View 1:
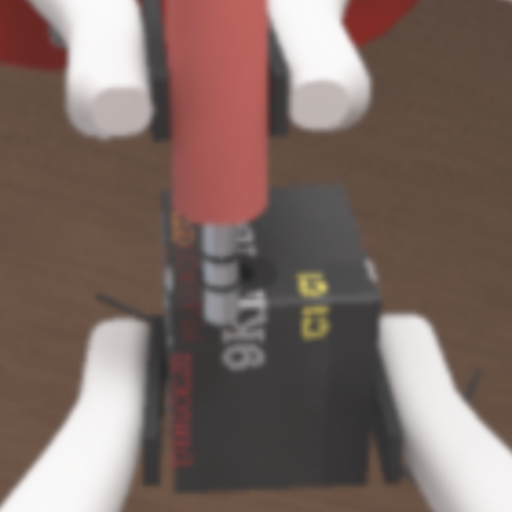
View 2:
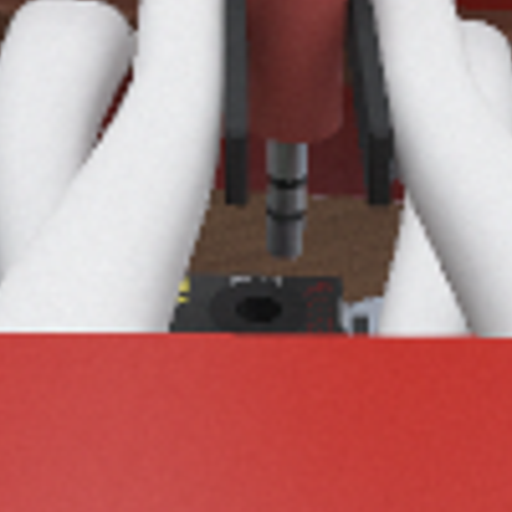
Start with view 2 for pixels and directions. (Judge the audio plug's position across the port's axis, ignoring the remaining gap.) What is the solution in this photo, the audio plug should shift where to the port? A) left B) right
A
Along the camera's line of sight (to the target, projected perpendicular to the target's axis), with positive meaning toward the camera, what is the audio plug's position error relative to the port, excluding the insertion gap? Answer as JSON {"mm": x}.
{"mm": -8.9}
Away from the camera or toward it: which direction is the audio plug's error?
Away from the camera.
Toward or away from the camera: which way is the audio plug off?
Away from the camera
